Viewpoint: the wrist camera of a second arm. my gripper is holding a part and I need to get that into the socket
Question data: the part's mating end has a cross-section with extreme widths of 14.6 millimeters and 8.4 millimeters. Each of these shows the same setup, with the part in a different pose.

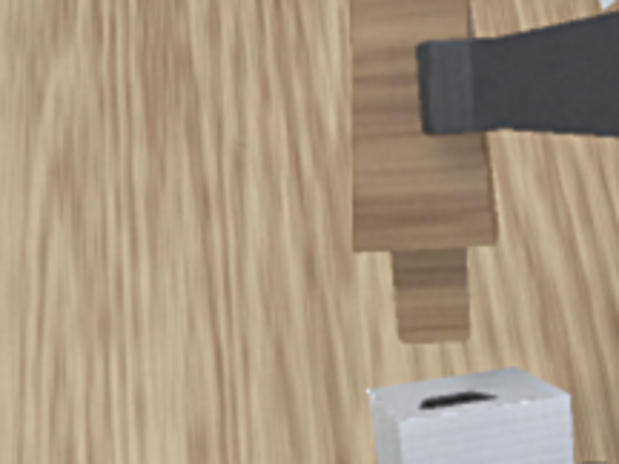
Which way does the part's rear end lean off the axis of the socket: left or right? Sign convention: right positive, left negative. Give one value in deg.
2
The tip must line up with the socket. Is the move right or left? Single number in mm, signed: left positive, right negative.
-2.3
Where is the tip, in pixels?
[436, 337]

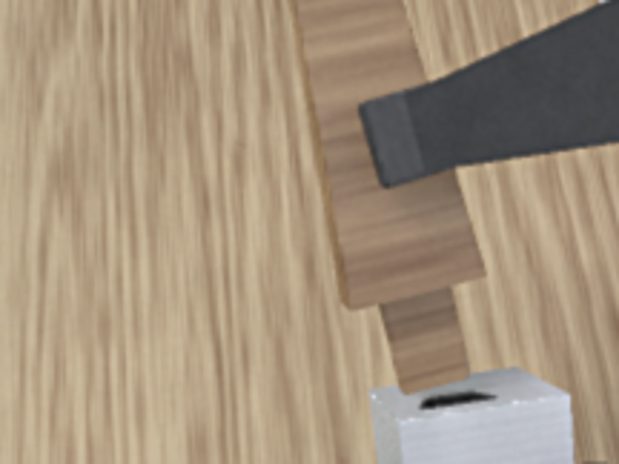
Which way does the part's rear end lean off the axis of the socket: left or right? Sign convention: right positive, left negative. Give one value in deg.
-7
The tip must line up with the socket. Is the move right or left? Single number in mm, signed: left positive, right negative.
-3.9
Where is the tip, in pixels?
[433, 383]

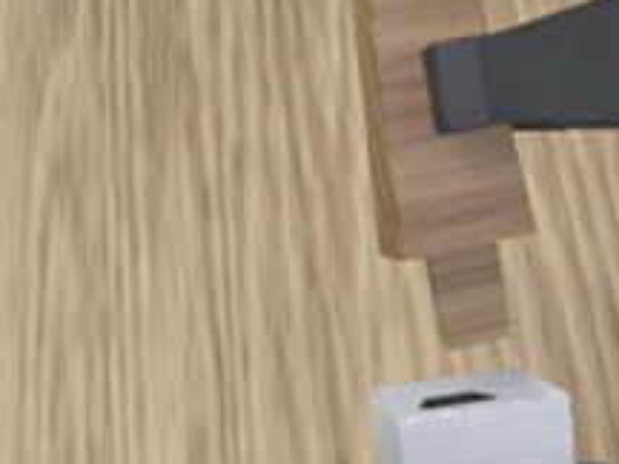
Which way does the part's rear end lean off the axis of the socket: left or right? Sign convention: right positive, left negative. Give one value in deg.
-5
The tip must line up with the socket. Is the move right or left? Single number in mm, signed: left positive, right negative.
4.7
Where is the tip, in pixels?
[472, 341]

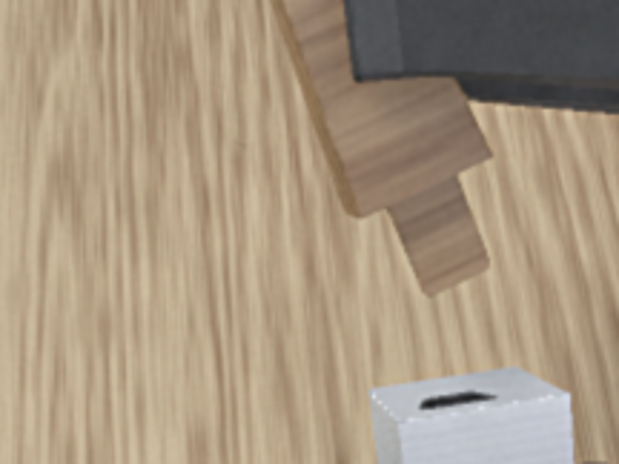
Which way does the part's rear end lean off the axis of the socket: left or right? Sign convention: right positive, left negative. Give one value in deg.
-17
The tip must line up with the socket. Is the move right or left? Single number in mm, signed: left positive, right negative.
2.4
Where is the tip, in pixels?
[454, 280]

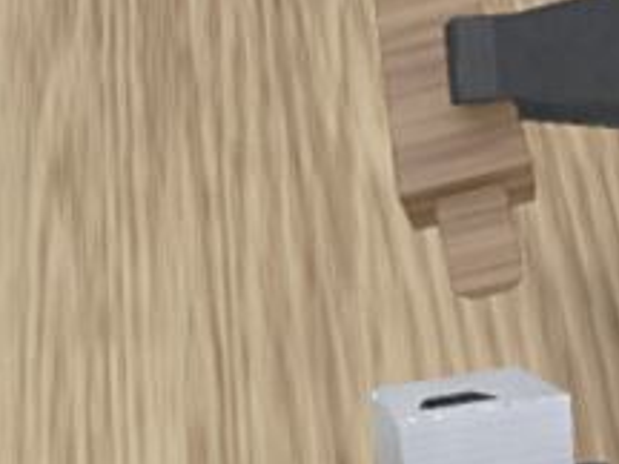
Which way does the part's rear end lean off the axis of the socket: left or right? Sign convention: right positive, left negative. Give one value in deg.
-7
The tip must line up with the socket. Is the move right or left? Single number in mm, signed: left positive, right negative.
9.2
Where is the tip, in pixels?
[490, 290]

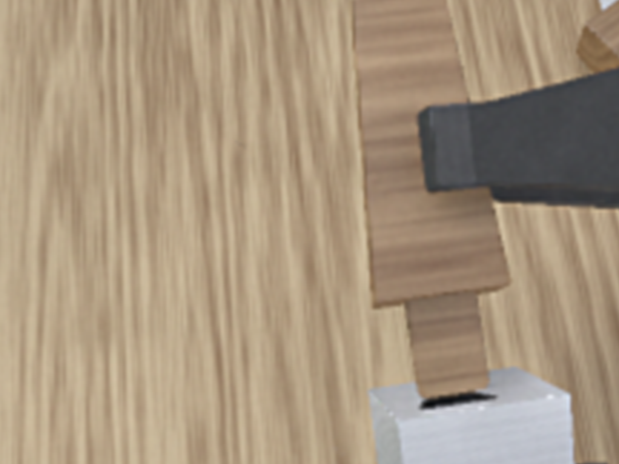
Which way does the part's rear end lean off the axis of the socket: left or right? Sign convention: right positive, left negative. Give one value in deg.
-3
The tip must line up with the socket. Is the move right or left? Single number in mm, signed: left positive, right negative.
-0.2
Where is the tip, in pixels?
[452, 393]

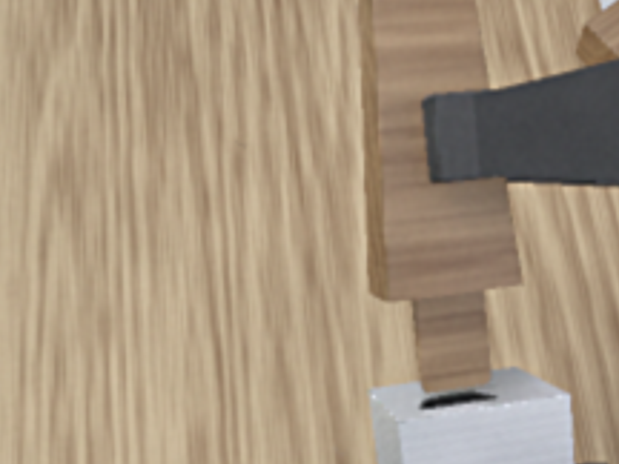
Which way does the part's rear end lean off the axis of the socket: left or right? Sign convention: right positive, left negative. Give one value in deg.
0
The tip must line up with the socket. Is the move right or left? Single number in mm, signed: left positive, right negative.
0.0
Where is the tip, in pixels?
[452, 385]

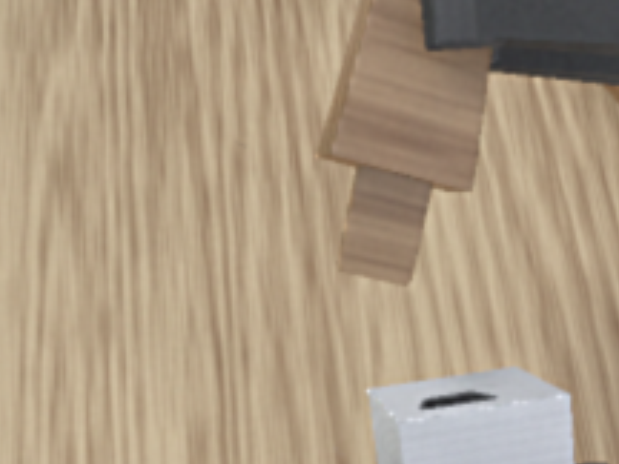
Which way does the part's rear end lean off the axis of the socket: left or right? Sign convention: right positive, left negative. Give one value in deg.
19
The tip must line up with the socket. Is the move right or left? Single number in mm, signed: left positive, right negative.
-13.7
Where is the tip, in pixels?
[370, 277]
